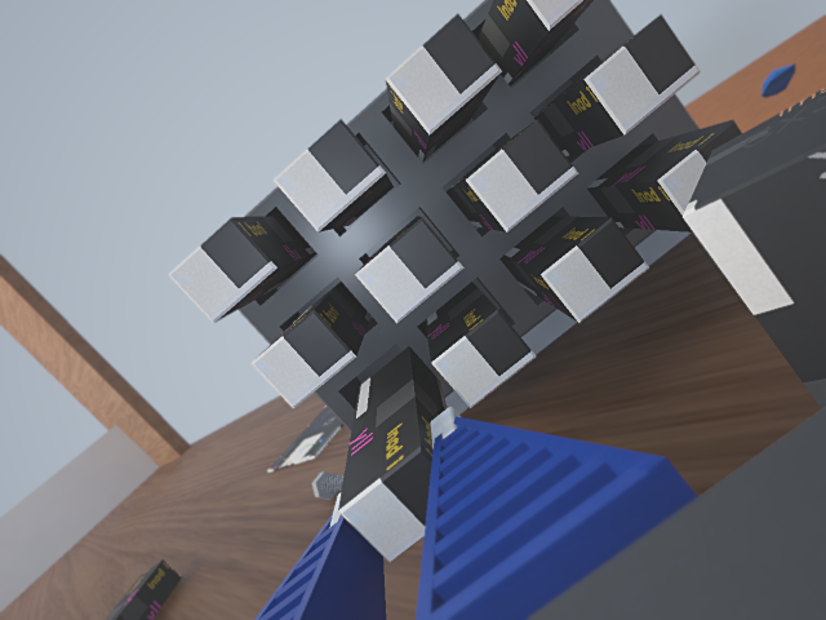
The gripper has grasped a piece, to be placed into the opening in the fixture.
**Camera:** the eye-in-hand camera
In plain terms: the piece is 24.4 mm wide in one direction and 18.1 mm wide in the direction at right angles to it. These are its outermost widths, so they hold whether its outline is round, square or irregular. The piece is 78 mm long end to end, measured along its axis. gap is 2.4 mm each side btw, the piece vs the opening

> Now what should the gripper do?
Tilt the piece's rear end 2° left, pivoting on its tip. Move the piece 5 mm left and 5 mm away from the camera. Then push it straight in.
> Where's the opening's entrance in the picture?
[386, 389]
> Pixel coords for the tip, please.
[399, 383]
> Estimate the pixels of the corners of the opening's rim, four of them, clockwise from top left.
[338, 391], [396, 343], [434, 388], [377, 434]
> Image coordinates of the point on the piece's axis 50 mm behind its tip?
[402, 447]
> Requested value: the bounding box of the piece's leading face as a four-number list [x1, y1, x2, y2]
[361, 347, 437, 417]
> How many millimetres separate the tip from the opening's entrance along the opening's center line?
5 mm
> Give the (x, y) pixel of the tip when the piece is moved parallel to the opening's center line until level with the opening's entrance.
[399, 378]
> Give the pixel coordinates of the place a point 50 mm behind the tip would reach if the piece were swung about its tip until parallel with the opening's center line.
[396, 442]
